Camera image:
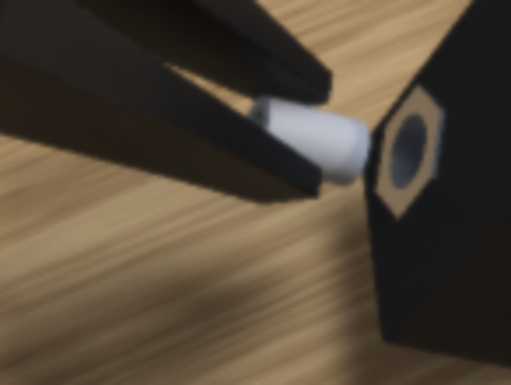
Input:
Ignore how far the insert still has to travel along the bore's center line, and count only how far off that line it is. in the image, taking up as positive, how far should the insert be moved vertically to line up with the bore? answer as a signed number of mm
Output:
+3 mm
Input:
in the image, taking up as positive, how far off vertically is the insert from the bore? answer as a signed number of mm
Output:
-3 mm
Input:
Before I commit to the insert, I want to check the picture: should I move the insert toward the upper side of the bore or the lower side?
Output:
Move it toward the upper side in the picture.
